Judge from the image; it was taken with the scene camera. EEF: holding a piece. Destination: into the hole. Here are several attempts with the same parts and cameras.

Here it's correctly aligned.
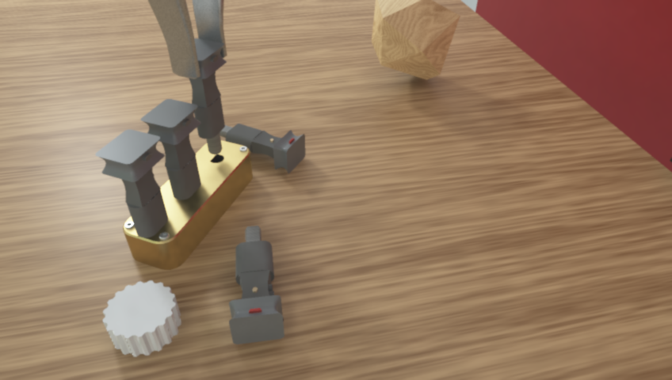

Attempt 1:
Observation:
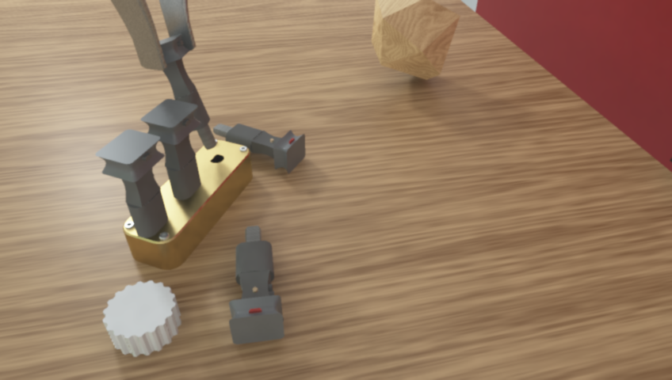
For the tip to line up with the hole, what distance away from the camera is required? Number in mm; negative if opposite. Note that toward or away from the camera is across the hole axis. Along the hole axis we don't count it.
-2

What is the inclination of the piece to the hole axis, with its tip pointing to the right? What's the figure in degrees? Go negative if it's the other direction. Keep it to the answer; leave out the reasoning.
+14

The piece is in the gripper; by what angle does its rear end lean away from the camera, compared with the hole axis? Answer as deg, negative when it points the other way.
+17
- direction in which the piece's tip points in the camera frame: [0.30, 0.84, 0.45]
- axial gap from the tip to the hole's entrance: 8 mm

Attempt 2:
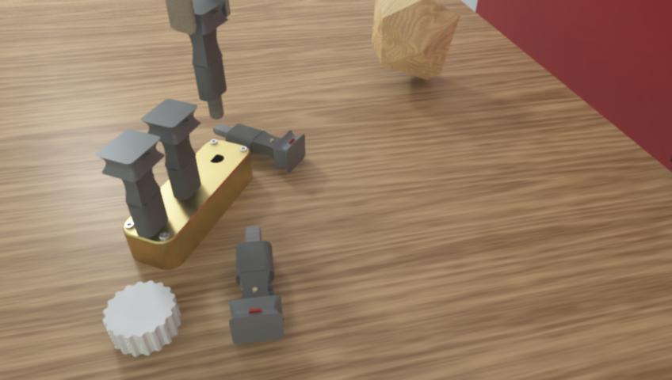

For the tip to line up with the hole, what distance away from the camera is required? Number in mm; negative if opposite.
-5

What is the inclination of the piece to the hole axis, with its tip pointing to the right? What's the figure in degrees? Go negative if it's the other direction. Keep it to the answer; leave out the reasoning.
0

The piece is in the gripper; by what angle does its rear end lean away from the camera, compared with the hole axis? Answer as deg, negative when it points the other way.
0
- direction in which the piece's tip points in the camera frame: [-0.01, 0.77, 0.64]
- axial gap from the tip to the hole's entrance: 29 mm

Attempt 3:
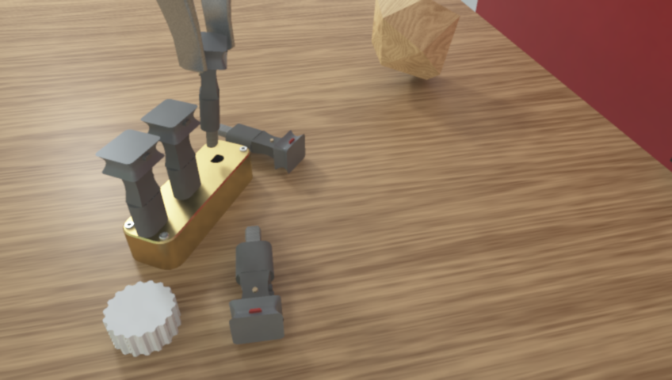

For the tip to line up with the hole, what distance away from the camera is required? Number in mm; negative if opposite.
-2

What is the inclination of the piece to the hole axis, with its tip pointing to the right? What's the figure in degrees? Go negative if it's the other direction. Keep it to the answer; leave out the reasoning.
-7
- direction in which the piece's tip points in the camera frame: [-0.13, 0.77, 0.63]
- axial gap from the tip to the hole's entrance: 11 mm
